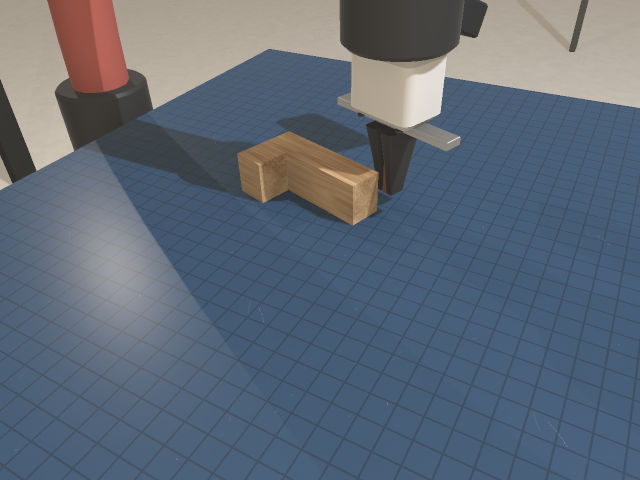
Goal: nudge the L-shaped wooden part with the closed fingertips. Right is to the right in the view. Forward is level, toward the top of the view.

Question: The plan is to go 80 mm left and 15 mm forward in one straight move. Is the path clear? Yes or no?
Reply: No
